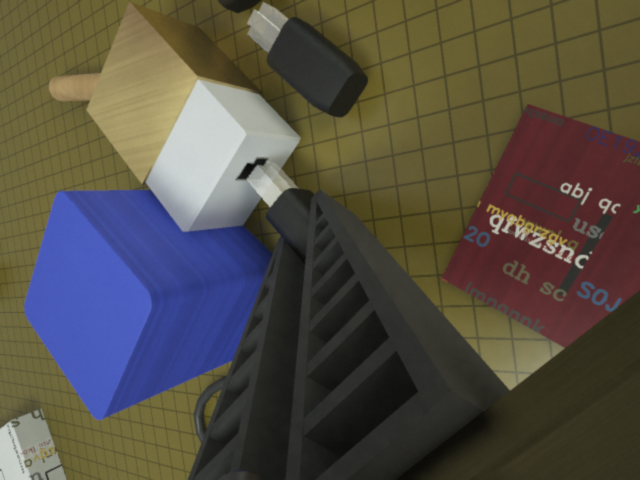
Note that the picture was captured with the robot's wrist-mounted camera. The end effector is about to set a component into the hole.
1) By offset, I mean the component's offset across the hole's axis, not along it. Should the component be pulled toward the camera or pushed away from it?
pulled
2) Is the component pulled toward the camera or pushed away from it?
pushed
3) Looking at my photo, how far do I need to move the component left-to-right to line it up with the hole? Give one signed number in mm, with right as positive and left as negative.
-2 mm
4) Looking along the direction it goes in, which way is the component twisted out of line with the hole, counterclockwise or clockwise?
It's twisted 6° clockwise out of line.
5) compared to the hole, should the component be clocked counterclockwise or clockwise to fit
counterclockwise
